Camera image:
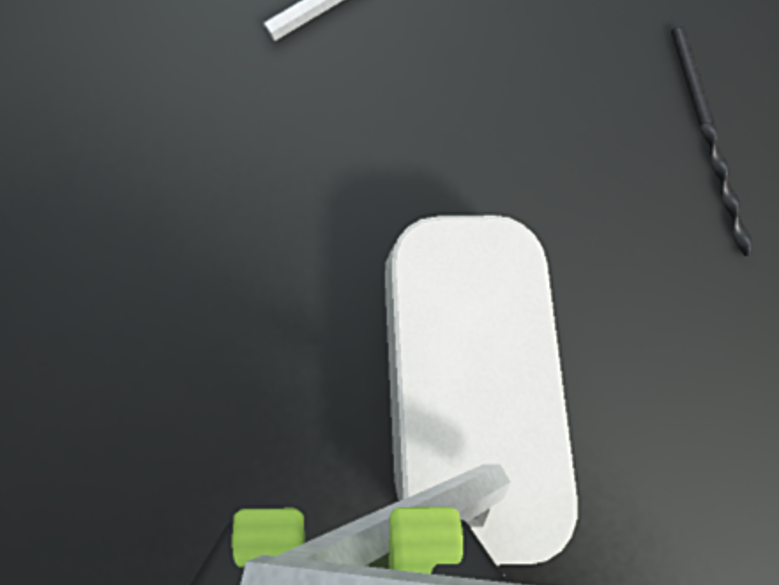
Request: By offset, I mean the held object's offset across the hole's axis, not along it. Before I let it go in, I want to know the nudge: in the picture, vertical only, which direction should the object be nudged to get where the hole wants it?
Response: Down
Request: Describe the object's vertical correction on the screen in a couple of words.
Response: Move it down
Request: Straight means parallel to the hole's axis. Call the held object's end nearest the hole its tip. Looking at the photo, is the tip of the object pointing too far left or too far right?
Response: It's pointing too far right.
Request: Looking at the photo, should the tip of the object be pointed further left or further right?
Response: It should be pointed further left.
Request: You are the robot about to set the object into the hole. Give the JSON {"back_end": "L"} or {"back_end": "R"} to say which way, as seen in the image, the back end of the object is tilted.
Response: {"back_end": "L"}
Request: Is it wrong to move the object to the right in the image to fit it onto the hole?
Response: Yes
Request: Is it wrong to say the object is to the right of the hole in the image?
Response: No
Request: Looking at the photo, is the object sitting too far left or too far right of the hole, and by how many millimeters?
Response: Too far right, 2.9 mm
